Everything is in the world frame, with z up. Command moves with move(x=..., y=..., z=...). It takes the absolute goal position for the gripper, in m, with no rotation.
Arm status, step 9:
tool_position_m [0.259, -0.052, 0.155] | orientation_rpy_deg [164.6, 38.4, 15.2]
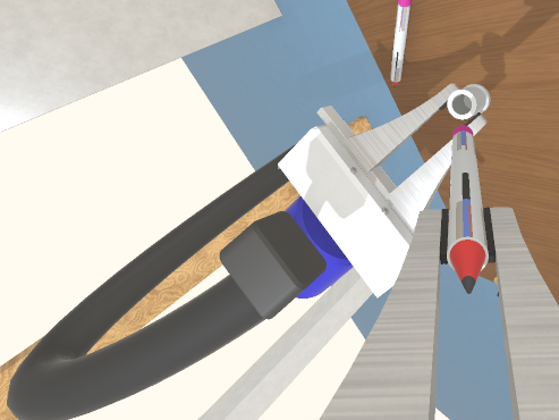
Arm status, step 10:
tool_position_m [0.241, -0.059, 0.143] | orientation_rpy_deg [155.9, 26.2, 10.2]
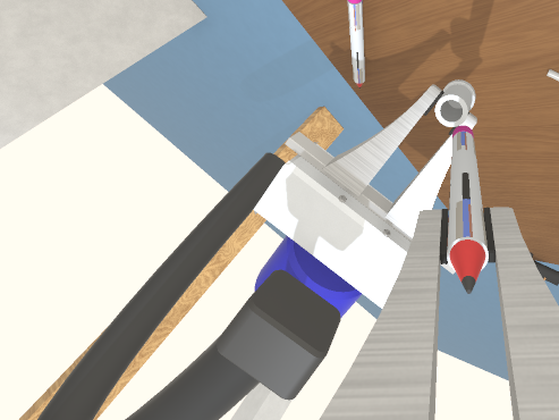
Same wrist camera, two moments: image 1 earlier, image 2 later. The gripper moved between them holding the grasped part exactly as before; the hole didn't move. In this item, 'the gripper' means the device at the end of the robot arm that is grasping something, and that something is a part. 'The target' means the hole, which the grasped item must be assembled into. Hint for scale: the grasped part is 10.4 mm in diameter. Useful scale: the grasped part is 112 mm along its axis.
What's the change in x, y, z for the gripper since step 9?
[-0.018, -0.007, -0.012]
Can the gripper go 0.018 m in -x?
move(x=0.223, y=-0.059, z=0.143)
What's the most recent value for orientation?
[155.9, 26.2, 10.2]
